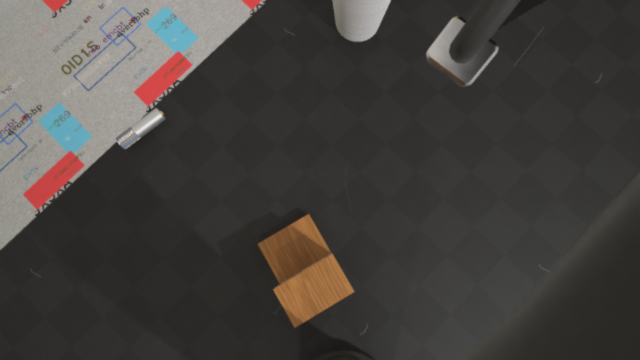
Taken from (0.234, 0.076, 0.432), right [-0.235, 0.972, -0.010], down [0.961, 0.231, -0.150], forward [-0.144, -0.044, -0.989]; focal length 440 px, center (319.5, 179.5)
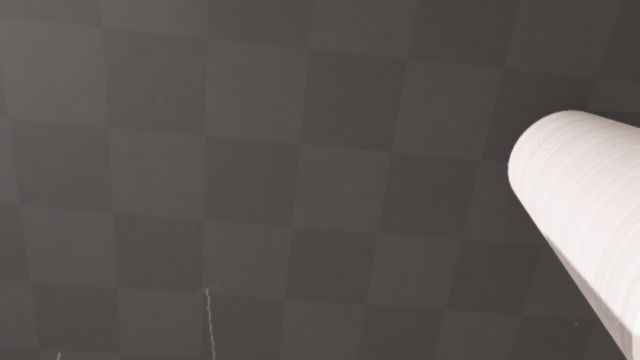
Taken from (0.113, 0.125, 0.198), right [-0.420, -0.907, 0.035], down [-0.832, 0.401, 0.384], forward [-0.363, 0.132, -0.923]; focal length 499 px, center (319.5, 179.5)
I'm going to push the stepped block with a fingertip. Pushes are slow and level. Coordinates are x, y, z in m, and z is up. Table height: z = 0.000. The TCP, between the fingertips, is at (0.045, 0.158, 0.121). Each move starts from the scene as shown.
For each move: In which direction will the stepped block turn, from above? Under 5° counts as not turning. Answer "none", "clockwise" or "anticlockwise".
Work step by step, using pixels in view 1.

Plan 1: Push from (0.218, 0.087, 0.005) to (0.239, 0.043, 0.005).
Center of mass: (310, 279)
Path: (338, 233) to (289, 243)
Looking along the push, its line passes 0.035 m right of the center of mass.
Pushing on the right turns it counterclockwise.
Answer: anticlockwise

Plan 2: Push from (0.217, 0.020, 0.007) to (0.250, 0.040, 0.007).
Center of mass: (310, 279)
Path: (271, 215) to (283, 254)
Looking along the push, its line passes 0.019 m right of the center of mass.
Pushing on the right turns it counterclockwise.
Answer: anticlockwise

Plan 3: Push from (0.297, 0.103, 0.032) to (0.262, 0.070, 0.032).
Center of mass: (310, 279)
Path: (336, 324) to (309, 276)
The line of the push goes through the center of mass.
That leaves almost no lever to turn it.
Answer: none

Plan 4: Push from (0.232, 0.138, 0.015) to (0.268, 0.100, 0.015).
Center of mass: (310, 279)
Path: (388, 260) to (340, 289)
Looking along the push, its line passes 0.023 m left of the center of mass.
Pushing on the left turns it clockwise.
Answer: clockwise

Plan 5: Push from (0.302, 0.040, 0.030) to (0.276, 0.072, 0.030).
Center of mass: (310, 279)
Path: (266, 313) to (308, 292)
Looking along the push, its line passes 0.010 m right of the center of mass.
Pushing on the right turns it counterclockwise.
Answer: anticlockwise
